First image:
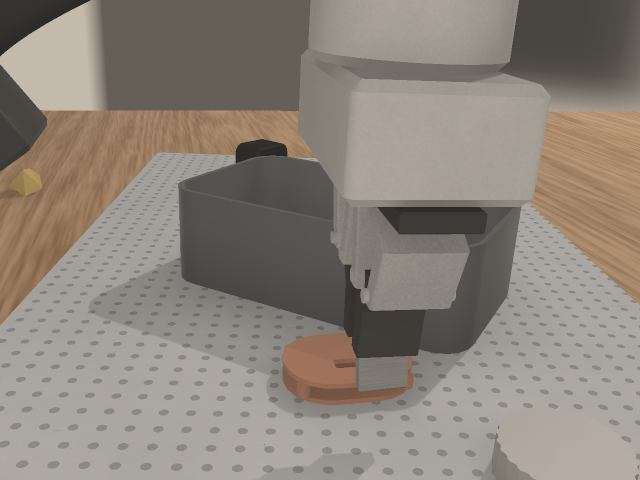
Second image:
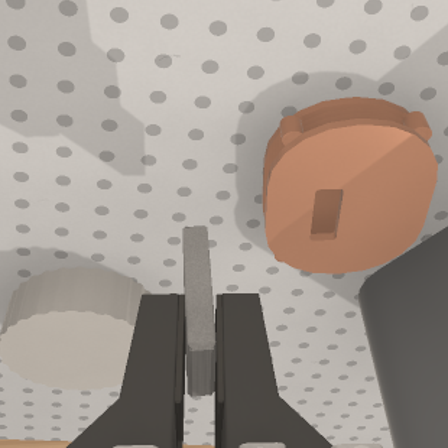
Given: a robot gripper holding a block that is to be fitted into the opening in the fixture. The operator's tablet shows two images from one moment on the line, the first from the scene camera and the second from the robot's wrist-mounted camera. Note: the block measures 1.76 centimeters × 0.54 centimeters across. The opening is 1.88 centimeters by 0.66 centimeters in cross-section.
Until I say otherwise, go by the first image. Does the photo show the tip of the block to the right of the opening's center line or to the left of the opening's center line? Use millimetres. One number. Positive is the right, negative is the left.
9.7
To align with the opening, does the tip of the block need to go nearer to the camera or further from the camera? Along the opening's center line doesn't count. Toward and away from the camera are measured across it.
Further
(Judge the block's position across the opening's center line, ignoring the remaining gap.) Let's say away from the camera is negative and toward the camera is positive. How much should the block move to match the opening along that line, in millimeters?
-29.8 mm
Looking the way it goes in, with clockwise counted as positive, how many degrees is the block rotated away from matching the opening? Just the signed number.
+2.4
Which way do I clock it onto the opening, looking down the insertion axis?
Counterclockwise
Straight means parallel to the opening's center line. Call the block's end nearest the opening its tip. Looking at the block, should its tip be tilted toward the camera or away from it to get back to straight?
away
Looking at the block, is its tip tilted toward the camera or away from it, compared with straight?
toward
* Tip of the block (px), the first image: x=381, y=387
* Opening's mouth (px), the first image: x=357, y=362
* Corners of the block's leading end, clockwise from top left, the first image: x=357, y=386, x=402, y=382, x=405, y=388, x=360, y=393
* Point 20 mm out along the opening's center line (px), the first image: x=360, y=317
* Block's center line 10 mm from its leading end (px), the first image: x=381, y=362
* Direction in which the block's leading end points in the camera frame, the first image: [0.01, 0.95, 0.31]
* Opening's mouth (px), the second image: x=326, y=215
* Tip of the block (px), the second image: x=194, y=249
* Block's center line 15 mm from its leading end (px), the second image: x=198, y=310
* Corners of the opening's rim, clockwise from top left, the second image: x=315, y=189, x=344, y=188, x=335, y=239, x=309, y=240
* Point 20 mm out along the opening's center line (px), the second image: x=343, y=292
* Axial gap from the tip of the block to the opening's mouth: 8.3 mm
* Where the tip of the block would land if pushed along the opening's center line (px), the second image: x=195, y=220
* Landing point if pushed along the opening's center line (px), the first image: x=379, y=407
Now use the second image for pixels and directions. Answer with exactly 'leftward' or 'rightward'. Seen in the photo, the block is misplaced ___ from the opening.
leftward
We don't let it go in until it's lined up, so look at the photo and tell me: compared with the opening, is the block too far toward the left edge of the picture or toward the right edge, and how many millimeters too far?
Toward the left edge, 31.2 mm
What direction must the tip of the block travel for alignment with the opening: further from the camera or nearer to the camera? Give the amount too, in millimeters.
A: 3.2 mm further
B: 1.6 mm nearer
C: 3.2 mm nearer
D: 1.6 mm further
A
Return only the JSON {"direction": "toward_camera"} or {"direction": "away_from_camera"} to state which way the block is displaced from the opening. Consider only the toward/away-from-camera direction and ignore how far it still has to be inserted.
{"direction": "toward_camera"}
